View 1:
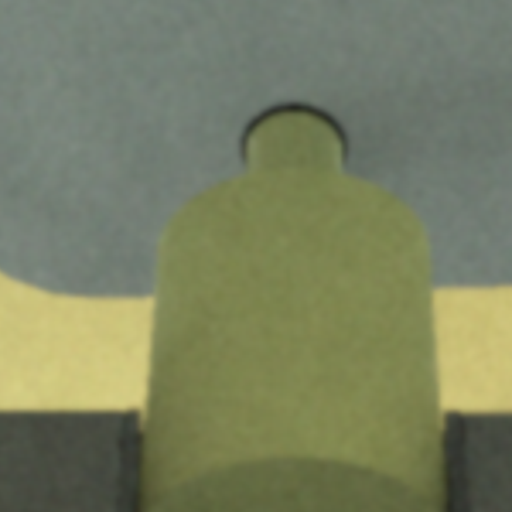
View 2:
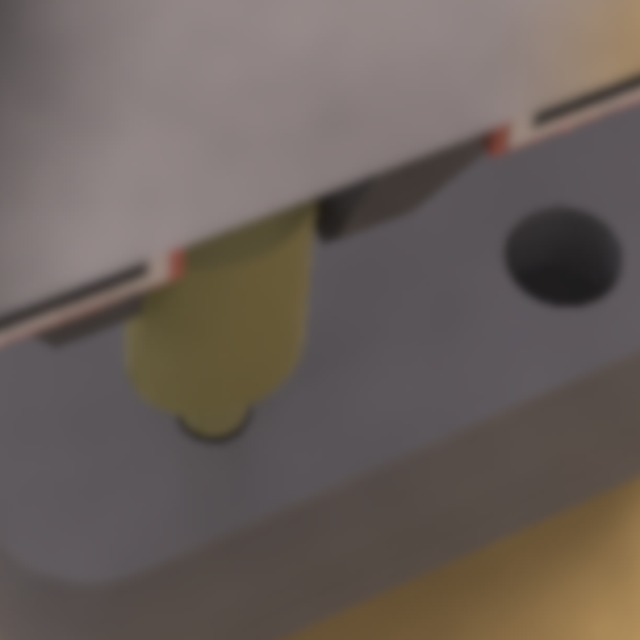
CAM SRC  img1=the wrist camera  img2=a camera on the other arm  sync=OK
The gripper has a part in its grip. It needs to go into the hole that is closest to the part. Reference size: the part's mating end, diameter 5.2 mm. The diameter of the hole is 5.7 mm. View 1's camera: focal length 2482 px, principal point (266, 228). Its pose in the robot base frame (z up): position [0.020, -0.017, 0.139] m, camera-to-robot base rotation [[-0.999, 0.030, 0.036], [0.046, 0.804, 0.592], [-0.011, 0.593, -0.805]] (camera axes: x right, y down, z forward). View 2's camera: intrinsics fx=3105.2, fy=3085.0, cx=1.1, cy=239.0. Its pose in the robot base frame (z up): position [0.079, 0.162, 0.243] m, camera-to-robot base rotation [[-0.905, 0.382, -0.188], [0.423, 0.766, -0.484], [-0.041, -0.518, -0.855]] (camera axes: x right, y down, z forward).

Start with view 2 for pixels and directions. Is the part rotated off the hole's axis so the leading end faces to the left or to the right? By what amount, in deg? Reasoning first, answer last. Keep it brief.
Leading end at (213, 408)
20 mm back along its center line: (217, 281)
If it were straight, that would be at (217, 281)
The difference has a component of 0.0 px to the left
At about 13.67 px/mm, that's 0.0 / 13.67 = 0.0 mm
Its back end leans asin(0.0 / 20) = 0° that way
So: 0°
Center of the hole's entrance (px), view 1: (293, 147)
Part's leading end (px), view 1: (293, 149)
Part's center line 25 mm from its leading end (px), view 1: (292, 452)
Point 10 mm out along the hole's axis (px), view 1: (293, 257)
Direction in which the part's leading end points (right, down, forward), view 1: [0.01, -0.59, 0.80]
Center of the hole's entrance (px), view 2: (213, 409)
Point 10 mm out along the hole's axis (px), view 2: (215, 348)
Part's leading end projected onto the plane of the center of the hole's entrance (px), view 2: (213, 409)
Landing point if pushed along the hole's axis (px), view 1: (293, 147)
